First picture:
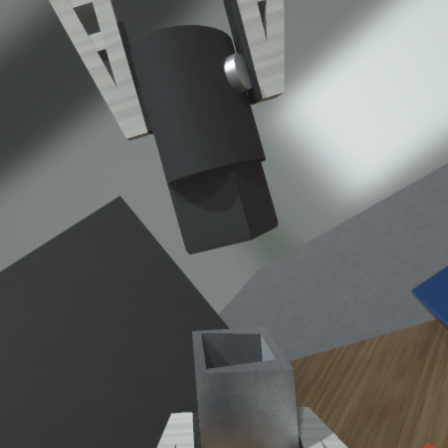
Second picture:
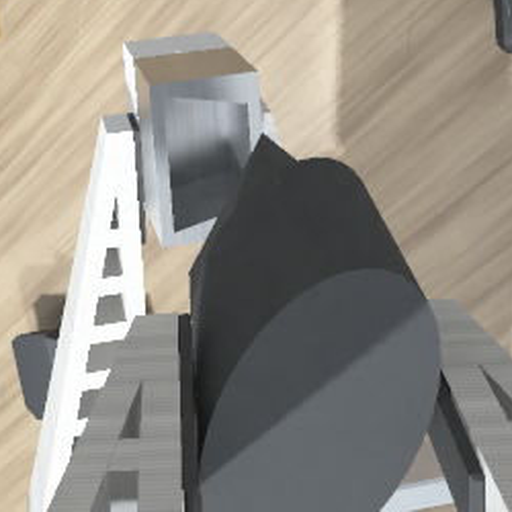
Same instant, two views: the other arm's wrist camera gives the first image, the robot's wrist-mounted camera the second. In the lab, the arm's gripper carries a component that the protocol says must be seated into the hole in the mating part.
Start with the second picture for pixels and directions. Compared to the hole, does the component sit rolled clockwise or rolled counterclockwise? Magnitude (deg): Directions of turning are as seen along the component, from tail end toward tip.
Clockwise, 31.1 deg
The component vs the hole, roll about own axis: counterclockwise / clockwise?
Clockwise
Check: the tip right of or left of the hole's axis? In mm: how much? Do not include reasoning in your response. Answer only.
Right, 1.9 mm
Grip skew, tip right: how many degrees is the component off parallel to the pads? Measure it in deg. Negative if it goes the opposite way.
0.0
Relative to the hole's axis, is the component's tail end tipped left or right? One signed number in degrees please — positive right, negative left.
-11.4
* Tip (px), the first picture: [238, 238]
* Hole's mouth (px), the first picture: [235, 347]
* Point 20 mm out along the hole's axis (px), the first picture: [227, 237]
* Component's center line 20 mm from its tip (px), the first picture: [208, 132]
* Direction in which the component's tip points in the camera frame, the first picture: [0.27, 0.96, -0.02]
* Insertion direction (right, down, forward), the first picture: [0.08, 1.00, 0.02]
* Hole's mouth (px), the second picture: [210, 159]
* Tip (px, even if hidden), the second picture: [267, 221]
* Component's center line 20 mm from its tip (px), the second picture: [291, 314]
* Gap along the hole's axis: 19.6 mm
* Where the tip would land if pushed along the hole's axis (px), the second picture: [224, 158]
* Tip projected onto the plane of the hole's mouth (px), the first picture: [246, 346]
